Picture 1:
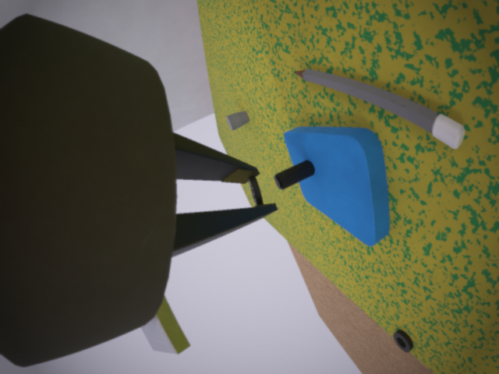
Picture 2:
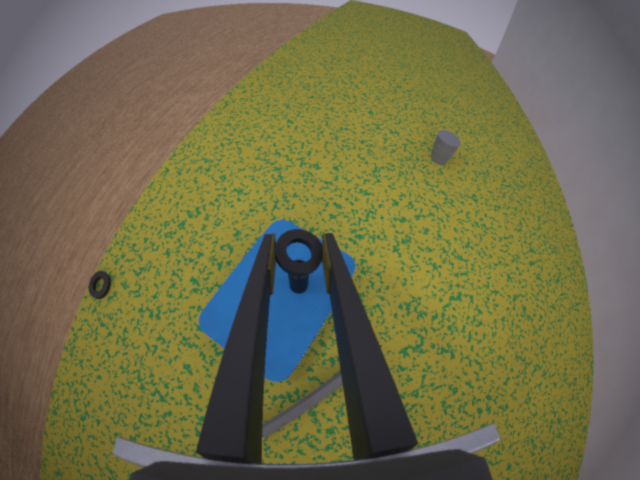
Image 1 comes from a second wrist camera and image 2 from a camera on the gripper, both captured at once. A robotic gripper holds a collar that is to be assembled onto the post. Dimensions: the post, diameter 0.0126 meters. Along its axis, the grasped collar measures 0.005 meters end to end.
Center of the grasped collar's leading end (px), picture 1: (259, 192)
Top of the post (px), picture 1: (277, 183)
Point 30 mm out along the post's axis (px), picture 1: (239, 200)
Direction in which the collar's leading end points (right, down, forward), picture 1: [0.96, -0.26, 0.05]
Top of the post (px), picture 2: (298, 268)
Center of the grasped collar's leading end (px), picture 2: (298, 254)
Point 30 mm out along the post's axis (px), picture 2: (298, 243)
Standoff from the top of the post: 14.4 mm
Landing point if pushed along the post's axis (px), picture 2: (298, 265)
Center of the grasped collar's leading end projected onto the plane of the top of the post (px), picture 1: (276, 183)
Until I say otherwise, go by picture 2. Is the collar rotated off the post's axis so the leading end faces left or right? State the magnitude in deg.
Left, 10°
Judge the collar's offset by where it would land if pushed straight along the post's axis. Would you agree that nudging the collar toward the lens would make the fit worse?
No
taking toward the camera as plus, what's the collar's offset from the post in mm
-1.9 mm
